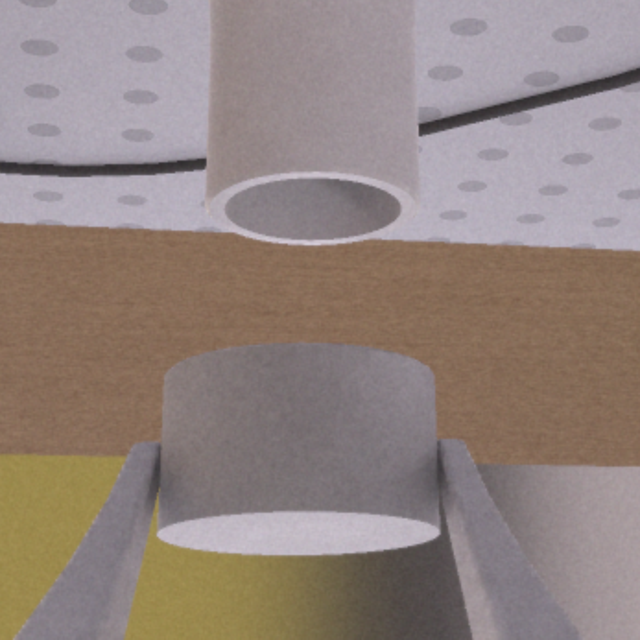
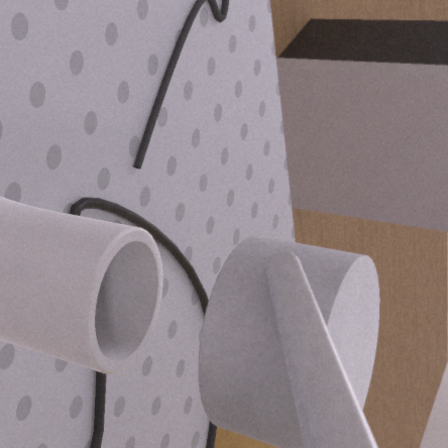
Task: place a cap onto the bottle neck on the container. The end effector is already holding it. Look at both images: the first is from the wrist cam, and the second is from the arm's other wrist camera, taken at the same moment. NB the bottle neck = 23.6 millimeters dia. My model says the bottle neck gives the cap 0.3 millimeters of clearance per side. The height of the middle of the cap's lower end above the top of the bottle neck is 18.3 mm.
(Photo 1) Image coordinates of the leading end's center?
[299, 378]
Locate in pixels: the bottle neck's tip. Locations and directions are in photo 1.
[313, 210]
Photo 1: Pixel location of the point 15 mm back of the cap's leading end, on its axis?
[299, 525]
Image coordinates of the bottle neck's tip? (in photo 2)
[128, 300]
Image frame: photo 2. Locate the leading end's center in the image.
[240, 329]
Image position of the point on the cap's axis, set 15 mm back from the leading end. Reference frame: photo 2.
[343, 356]
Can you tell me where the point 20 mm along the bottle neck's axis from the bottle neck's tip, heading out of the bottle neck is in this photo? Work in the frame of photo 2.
[247, 331]
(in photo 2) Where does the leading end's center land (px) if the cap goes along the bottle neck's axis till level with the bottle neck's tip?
[133, 302]
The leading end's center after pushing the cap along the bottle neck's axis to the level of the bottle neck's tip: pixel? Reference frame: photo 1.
[300, 213]
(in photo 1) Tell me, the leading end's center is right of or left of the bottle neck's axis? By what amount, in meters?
Left, 0.0014 m
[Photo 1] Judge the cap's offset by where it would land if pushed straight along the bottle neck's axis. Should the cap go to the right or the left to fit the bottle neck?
It should go to the right.
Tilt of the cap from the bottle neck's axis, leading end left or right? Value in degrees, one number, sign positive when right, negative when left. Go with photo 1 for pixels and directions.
0
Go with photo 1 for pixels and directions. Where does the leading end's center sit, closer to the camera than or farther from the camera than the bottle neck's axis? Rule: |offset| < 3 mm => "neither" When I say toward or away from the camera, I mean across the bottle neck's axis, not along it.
neither
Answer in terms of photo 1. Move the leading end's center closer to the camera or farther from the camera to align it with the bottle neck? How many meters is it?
Closer, 0.0009 m
